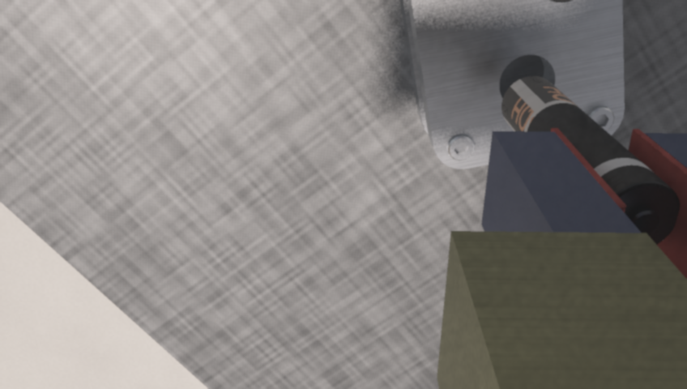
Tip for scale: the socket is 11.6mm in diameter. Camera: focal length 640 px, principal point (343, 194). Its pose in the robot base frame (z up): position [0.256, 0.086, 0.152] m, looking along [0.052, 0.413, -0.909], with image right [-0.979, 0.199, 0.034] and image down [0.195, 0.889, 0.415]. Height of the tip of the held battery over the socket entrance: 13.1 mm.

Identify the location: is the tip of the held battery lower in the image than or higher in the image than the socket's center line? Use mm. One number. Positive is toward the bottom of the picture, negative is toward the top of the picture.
0

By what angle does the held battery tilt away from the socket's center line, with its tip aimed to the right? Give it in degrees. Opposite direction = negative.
-2

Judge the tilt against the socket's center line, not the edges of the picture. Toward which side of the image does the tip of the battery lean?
Left

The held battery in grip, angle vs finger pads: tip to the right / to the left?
Left

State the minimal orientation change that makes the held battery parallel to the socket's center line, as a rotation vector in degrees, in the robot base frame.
[3, 1, 0]

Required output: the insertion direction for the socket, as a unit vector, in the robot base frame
[0.00, 0.00, -1.00]

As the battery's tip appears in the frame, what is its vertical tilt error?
Tip tilted up

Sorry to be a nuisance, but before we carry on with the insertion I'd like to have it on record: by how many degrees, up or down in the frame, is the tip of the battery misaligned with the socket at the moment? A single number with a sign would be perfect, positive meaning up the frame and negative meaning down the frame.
+3°
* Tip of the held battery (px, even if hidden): (528, 102)
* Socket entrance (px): (527, 82)
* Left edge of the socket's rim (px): (499, 82)
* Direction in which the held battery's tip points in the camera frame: [-0.06, -0.46, 0.88]
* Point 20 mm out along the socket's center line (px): (560, 111)
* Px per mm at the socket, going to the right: 4.8
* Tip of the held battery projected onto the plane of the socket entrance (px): (509, 84)
